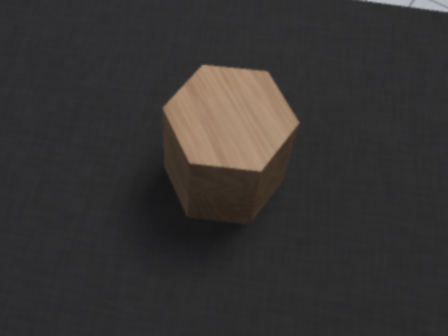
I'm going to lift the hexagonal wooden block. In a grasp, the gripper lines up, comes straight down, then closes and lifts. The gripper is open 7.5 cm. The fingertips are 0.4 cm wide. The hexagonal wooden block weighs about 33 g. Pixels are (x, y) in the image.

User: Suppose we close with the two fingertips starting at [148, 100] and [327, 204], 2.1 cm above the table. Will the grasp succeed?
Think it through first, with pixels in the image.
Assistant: Way in: clear.
The fingers overlap it by 2.1 cm from their tips.
Width at the pads: 3.9 cm
Once gripped, the pads press on it head-on.
Weight: about 33 g
Center of mass: [226, 146], 0.1 cm horizontally from the middle of where it's gripped
The pads can hold that.
Answer: Yes
